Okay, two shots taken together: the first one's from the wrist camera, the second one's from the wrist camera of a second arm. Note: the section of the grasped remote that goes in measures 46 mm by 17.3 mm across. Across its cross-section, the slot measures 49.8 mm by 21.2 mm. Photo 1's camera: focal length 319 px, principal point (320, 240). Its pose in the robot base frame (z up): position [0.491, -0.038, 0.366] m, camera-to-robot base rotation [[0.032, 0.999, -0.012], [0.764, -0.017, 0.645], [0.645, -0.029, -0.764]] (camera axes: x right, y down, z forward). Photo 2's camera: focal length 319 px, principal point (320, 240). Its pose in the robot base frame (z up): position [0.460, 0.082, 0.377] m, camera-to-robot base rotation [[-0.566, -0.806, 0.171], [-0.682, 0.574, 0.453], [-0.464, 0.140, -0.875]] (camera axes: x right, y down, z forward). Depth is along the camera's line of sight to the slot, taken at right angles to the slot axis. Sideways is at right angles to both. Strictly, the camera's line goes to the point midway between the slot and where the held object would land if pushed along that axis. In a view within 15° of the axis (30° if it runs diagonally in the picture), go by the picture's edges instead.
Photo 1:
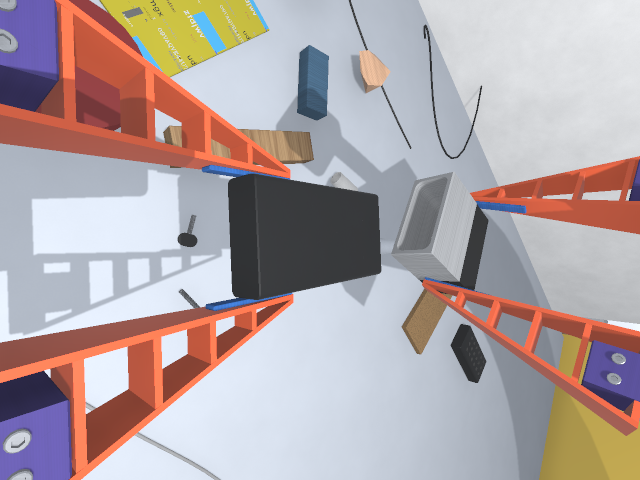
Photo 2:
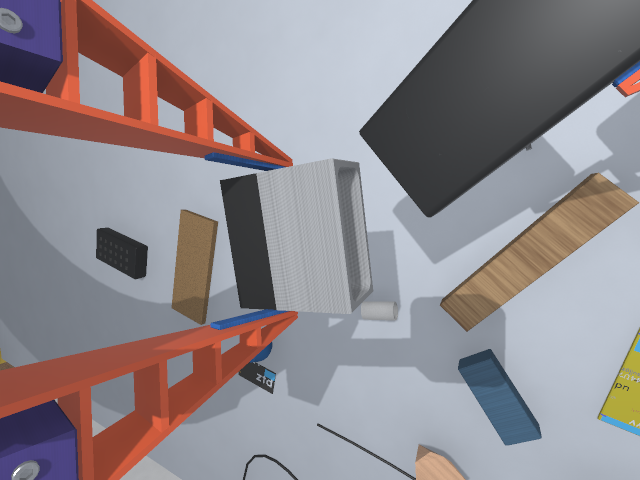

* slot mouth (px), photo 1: (422, 212)
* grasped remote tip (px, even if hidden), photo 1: (367, 234)
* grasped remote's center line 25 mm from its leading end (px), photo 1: (342, 235)
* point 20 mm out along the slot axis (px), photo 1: (403, 192)
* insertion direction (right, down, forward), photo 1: [0.67, 0.52, 0.53]
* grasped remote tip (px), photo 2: (399, 172)
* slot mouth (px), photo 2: (355, 233)
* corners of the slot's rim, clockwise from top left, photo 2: (336, 166), (358, 168), (371, 287), (353, 305)
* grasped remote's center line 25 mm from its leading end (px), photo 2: (448, 126)
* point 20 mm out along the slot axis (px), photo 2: (408, 229)
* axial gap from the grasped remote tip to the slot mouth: 13 mm
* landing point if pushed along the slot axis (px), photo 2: (368, 177)
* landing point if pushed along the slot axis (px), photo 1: (380, 246)

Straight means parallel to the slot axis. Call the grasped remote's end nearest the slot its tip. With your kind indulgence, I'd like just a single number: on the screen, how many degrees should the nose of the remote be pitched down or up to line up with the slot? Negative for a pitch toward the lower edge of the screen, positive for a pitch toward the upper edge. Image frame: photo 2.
+32.4°

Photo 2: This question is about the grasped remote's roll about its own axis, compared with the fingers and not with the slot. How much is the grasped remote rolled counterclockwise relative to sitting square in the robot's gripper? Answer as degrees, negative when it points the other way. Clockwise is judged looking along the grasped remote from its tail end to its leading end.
1.4

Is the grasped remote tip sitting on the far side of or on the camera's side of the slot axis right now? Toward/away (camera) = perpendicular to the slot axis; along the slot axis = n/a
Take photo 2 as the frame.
far side

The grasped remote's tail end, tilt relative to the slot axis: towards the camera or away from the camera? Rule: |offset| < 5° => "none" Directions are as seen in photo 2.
towards

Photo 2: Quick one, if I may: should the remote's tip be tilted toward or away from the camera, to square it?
Toward

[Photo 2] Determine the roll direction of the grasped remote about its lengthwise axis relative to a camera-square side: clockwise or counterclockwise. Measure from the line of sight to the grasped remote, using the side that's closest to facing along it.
clockwise

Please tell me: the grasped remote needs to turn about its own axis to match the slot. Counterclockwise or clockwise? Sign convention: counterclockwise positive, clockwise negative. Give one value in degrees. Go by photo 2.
-1.4

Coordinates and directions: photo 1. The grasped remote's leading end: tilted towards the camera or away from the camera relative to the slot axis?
away

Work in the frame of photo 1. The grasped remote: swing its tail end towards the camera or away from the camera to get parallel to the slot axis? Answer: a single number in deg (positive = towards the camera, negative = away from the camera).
-30.0
